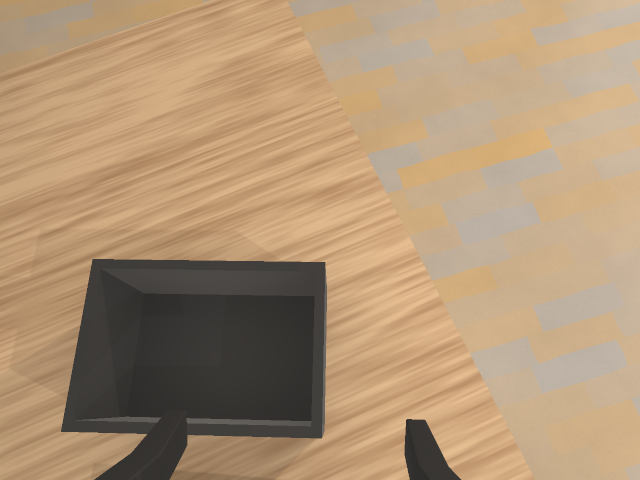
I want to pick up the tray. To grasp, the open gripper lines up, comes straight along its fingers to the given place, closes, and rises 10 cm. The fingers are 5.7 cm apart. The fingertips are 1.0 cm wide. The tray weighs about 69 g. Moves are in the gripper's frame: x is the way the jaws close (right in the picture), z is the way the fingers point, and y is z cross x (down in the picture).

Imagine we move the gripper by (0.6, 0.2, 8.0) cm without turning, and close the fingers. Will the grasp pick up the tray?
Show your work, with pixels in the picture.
Open fingertips: (259, 325) and (393, 329)
Their height above the table: 3.1 cm
Way in: clear.
The fingers overlap it by 2.5 cm from their tips.
Width at the pads: 0.3 cm
Once gripped, the pads press on it head-on.
Weight: about 69 g
Center of mass: (217, 350)
The pads can hold that.
Answer: Yes

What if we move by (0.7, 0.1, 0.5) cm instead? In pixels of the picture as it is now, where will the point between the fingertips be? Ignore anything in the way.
(322, 425)

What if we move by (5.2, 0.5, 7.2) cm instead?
(439, 345)

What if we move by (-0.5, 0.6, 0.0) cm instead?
(275, 452)

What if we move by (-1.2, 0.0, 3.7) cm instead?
(269, 366)

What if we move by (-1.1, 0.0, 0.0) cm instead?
(251, 431)

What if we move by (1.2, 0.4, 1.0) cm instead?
(339, 426)

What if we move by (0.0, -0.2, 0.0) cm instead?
(295, 427)
